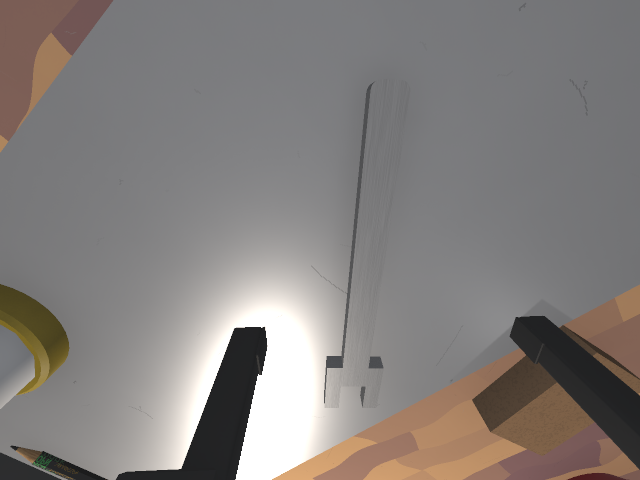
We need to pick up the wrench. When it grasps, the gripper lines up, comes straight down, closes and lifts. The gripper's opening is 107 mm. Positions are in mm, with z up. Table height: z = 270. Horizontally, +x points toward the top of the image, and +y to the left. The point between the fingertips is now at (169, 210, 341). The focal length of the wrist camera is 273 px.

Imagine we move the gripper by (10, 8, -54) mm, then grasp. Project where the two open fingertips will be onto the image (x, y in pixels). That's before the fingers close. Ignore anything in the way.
(265, 258) and (442, 251)

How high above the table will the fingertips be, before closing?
17 mm

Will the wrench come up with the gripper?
No.

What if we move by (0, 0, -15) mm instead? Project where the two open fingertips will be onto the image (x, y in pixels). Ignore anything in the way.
(271, 313) and (491, 305)

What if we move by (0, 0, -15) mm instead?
(272, 314) and (492, 305)
